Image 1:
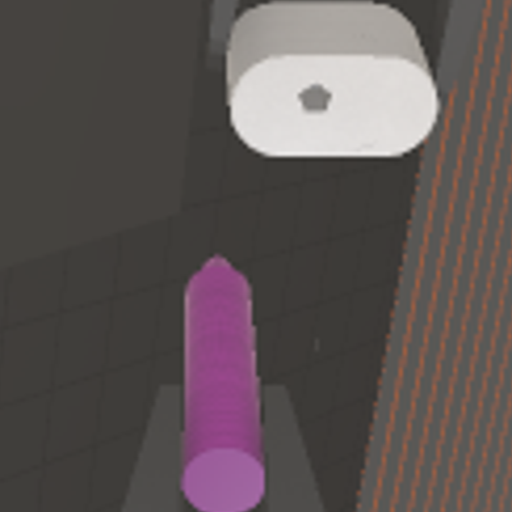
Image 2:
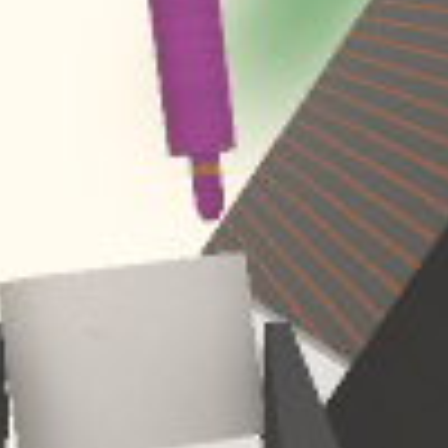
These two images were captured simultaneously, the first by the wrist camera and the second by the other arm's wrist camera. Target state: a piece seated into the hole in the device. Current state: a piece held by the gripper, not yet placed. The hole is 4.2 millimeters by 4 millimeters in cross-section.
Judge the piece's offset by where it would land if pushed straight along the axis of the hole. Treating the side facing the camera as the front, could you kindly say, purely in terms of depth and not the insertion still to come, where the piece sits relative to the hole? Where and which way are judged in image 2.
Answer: Behind it

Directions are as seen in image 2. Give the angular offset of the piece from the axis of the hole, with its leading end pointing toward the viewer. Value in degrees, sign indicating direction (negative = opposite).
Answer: 1

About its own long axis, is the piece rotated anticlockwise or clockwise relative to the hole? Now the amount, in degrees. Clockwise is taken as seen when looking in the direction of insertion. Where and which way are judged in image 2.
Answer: Can't tell exactly from this view: probably between 22° clockwise and 15° anticlockwise. I'd look again from closer, or from another side.

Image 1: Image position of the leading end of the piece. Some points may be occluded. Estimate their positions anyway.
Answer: [216, 261]

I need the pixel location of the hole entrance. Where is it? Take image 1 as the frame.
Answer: [315, 99]

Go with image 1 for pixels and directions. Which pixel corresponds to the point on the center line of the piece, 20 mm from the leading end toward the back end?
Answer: [219, 348]

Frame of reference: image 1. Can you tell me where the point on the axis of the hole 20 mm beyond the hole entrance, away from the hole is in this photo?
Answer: [329, 171]

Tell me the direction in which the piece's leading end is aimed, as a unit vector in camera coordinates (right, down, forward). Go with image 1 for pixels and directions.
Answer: [-0.04, -0.57, 0.82]

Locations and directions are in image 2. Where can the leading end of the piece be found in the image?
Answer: [210, 220]

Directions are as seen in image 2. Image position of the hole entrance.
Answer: [146, 264]

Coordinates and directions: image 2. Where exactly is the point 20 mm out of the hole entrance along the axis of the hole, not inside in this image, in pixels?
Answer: [121, 73]

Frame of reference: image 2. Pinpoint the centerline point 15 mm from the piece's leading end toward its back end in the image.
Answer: [195, 92]

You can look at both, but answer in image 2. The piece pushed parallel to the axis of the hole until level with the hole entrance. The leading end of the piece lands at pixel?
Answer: [215, 261]

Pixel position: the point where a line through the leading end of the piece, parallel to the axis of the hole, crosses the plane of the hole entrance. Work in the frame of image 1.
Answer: [215, 243]

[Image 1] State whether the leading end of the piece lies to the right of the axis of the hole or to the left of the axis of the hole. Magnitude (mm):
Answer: 14.8 mm left

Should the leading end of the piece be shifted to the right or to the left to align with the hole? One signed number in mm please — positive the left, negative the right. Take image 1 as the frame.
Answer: -14.8

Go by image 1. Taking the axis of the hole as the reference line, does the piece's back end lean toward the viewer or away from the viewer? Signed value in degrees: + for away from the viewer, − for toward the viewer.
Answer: 0
